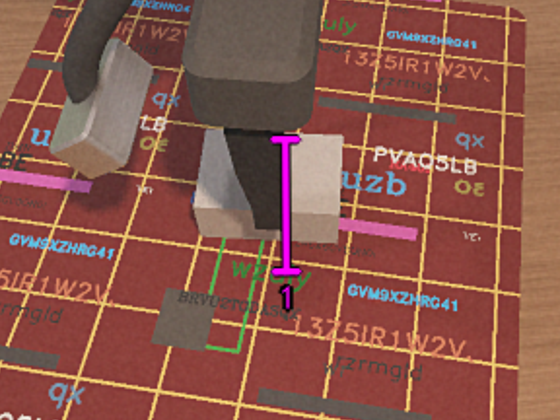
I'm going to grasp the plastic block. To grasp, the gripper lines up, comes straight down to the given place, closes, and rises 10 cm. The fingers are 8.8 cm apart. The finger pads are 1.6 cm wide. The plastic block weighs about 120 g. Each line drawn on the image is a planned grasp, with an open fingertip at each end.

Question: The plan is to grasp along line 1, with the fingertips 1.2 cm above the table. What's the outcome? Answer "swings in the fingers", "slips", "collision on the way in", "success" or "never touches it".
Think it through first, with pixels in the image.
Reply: Open fingertips: (285, 139) and (286, 271)
Way in: clear.
The fingers overlap it by 2.0 cm from their tips.
Width at the pads: 5.3 cm
Once gripped, the pads press on it about 5° from head-on.
Weight: about 120 g
Center of mass: (271, 186), 0.8 cm horizontally from the middle of where it's gripped
The pads can hold that.
Answer: success
